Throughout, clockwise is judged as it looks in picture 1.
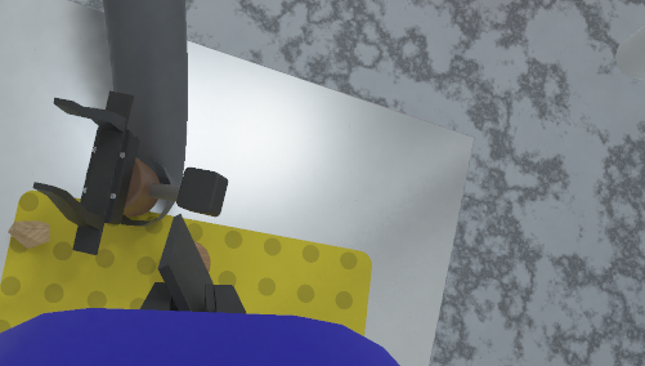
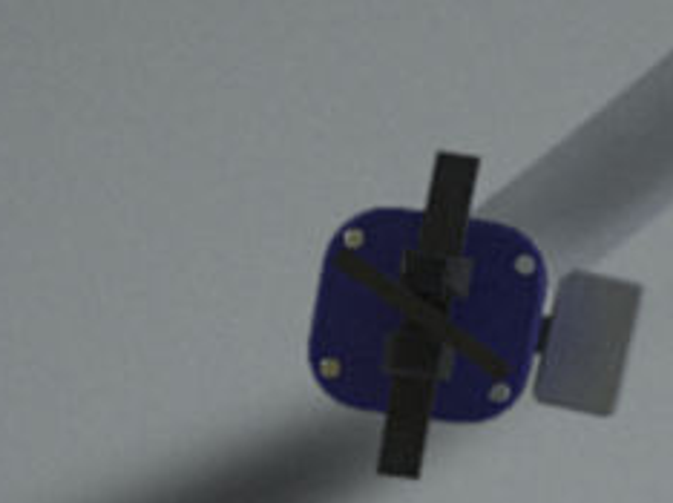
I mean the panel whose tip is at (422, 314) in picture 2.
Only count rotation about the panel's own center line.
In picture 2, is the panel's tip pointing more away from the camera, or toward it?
toward
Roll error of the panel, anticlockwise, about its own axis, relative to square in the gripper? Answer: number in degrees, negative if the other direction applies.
27
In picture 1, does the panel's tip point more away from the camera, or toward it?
away
